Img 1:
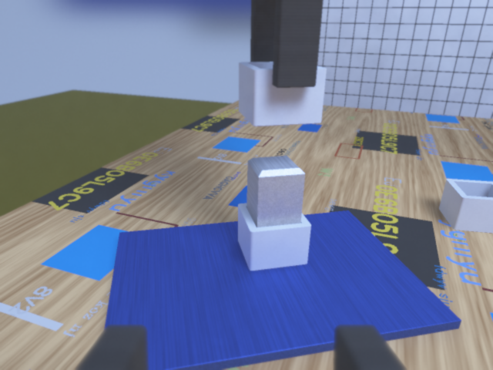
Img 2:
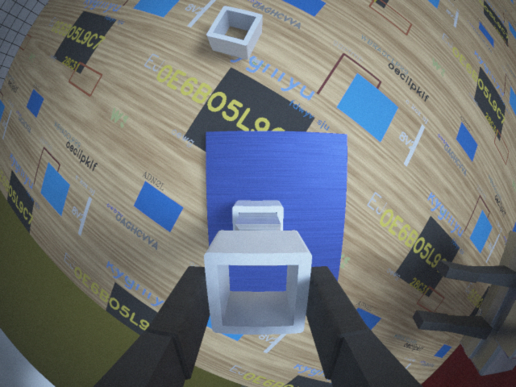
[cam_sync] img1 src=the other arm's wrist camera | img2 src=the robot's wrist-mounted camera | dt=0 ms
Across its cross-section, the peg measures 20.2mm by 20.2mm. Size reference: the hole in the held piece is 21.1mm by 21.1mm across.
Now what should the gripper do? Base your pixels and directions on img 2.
It's lined up and straight, so slide it straight on.
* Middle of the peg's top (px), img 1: (275, 162)
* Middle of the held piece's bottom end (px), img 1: (277, 116)
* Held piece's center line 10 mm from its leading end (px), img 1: (278, 92)
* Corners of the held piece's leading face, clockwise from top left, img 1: (238, 110), (297, 108), (322, 123), (253, 126)
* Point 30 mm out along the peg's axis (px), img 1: (278, 92)
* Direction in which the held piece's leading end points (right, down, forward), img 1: [-0.01, 0.91, 0.42]
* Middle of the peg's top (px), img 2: (257, 247)
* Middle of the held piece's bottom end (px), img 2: (258, 267)
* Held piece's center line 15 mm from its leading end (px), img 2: (258, 289)
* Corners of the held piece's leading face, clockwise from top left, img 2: (217, 230), (298, 230), (294, 297), (221, 297)
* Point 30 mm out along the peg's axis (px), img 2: (258, 280)
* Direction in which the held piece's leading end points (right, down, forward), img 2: [0.00, -0.12, 0.99]
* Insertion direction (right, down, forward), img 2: [0.00, -0.12, 0.99]
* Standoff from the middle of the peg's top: 20 mm
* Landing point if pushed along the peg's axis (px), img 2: (257, 247)
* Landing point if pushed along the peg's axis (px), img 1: (275, 162)
